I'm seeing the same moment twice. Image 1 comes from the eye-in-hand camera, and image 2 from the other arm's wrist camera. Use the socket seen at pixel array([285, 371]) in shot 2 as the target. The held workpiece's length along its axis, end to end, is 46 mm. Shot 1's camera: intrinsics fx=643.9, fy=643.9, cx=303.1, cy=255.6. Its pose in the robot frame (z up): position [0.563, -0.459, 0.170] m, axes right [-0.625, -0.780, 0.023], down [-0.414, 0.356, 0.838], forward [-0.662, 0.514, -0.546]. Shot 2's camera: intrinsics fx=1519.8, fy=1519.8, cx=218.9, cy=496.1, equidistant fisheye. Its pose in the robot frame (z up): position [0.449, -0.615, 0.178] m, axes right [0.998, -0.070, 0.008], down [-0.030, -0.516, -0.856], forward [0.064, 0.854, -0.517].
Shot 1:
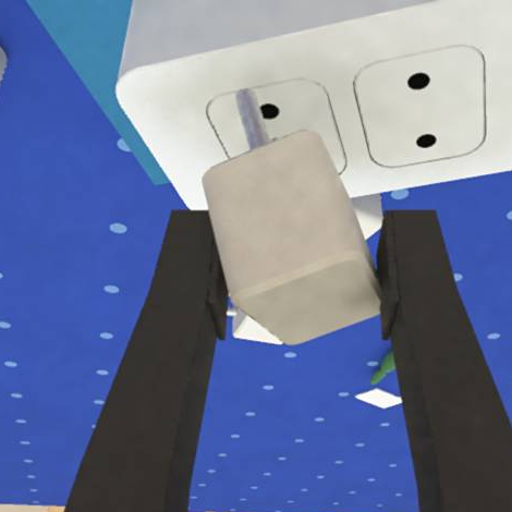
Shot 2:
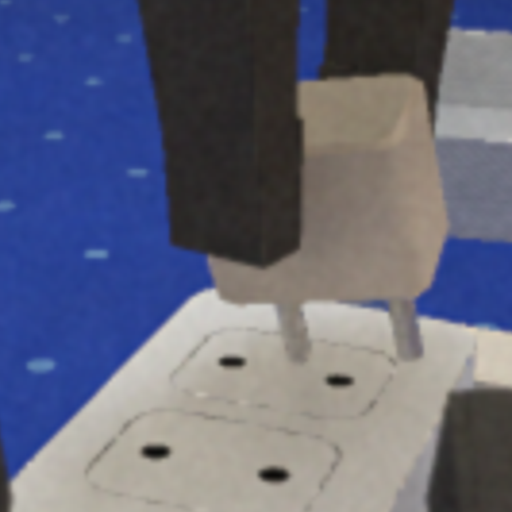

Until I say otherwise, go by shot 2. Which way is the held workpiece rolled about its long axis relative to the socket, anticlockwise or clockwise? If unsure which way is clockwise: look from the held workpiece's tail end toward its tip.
anticlockwise
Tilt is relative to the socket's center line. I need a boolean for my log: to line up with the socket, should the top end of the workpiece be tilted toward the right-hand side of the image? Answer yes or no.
yes
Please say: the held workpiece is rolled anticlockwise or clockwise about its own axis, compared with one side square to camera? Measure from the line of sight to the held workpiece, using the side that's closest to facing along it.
clockwise
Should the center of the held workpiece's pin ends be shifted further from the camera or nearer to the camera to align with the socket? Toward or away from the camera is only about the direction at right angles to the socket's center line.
further
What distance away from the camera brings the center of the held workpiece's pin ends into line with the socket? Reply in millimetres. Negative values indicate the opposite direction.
2.0
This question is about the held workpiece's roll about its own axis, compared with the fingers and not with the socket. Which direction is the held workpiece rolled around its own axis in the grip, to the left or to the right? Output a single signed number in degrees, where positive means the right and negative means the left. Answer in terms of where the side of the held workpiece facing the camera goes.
16
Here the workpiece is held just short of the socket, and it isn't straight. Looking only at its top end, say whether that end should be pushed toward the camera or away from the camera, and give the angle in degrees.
Away from the camera, 9°
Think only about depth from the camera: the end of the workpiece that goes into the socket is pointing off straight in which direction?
Away from the camera
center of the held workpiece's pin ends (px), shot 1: (259, 119)
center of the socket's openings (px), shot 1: (280, 140)
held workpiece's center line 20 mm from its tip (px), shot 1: (283, 195)
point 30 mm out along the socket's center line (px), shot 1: (280, 245)
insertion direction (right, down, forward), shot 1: [-0.02, -0.84, 0.55]
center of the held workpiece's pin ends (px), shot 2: (355, 357)
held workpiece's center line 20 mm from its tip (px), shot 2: (333, 255)
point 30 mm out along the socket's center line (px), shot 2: (290, 203)
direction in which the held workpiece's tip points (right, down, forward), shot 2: [0.23, 0.75, 0.62]
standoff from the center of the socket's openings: 4.2 mm
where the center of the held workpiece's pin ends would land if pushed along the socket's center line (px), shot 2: (353, 379)
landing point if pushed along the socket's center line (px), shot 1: (260, 105)
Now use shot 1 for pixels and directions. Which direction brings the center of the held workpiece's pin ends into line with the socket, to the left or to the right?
right
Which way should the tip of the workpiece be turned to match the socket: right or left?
Right
